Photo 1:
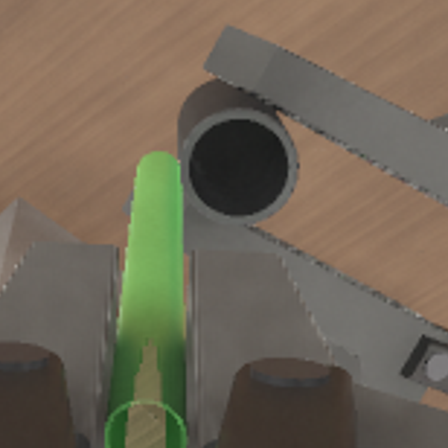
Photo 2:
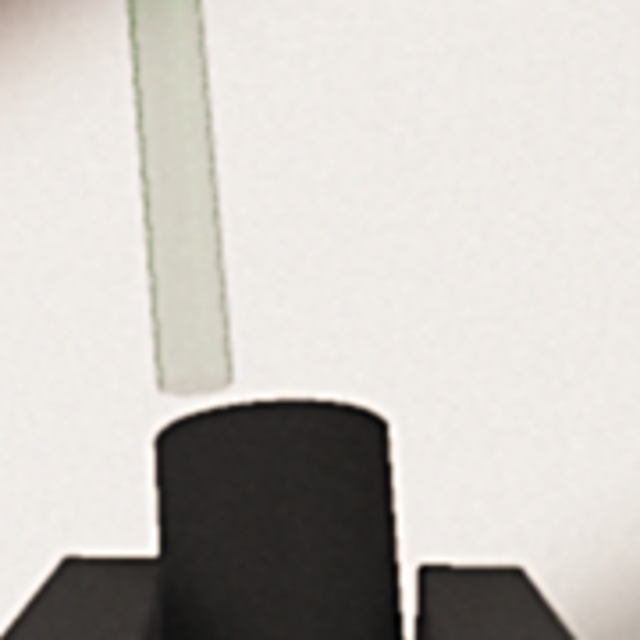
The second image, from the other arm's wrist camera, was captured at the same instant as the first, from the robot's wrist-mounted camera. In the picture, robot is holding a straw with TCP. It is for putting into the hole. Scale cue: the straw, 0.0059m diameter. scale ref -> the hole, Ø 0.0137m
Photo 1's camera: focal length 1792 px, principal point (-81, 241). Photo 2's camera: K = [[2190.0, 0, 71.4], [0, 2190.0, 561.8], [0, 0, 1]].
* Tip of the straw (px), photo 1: (158, 172)
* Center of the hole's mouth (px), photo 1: (238, 167)
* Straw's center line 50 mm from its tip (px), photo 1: (155, 246)
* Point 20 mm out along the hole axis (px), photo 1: (244, 187)
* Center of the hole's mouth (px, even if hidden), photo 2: (270, 429)
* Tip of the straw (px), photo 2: (195, 386)
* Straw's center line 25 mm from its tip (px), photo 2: (170, 71)
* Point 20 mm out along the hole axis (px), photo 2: (254, 158)
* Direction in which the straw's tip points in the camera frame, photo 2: [0.07, 0.98, -0.20]
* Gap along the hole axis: 6 mm
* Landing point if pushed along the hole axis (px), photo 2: (200, 469)
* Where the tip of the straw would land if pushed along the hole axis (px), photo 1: (159, 166)
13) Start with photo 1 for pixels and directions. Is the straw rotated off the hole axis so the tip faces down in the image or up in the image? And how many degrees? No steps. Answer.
Up, 2°
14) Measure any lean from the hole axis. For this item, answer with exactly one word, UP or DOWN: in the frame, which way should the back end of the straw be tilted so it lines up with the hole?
UP
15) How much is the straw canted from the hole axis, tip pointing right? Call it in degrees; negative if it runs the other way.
0
